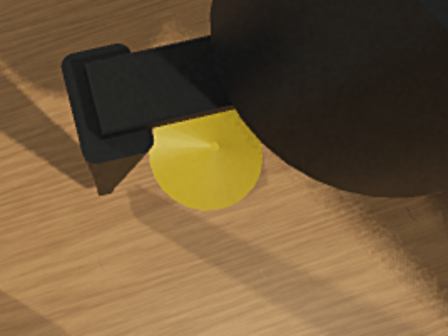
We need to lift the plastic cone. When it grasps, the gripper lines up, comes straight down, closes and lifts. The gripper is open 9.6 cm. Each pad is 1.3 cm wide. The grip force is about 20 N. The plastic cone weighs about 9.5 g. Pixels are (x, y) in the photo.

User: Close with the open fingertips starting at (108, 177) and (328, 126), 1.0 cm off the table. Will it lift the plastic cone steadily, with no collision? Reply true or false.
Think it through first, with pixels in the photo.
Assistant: Way in: clear.
The fingers overlap it by 0.6 cm from their tips.
They meet a corner or a slope.
That's too steep for friction to hold.
Answer: false
